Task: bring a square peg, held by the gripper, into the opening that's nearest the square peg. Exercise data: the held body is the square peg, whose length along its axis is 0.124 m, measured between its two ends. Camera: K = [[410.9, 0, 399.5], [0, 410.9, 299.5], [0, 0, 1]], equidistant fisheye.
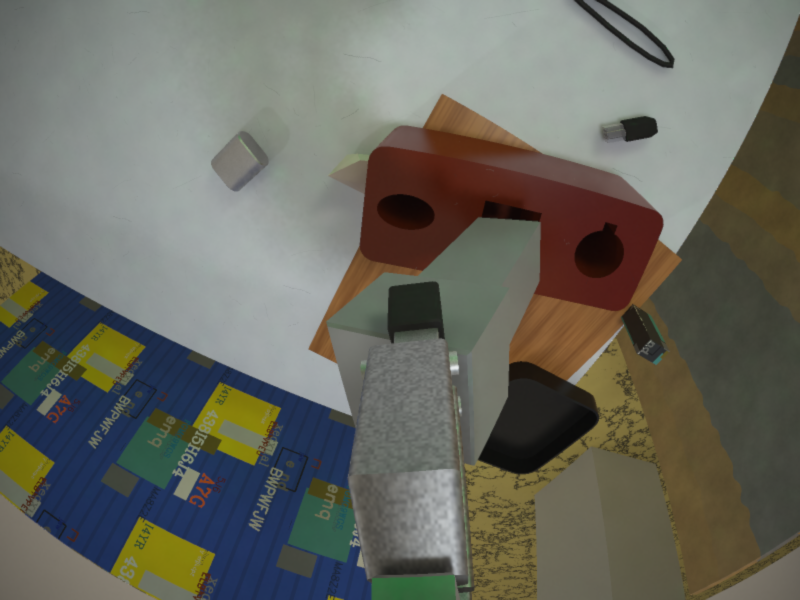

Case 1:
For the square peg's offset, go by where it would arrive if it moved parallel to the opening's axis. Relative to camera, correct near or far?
Far

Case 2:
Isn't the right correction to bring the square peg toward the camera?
No

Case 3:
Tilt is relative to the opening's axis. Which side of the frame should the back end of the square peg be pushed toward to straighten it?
Right

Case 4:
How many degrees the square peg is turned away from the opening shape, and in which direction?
17° counterclockwise

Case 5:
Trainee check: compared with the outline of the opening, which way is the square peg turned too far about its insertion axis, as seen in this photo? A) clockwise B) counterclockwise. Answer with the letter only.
B

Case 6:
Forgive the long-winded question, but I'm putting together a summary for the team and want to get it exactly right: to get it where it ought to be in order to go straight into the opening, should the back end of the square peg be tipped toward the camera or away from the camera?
Away

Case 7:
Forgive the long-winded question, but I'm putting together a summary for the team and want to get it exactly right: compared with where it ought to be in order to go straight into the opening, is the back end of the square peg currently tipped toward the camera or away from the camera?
Toward
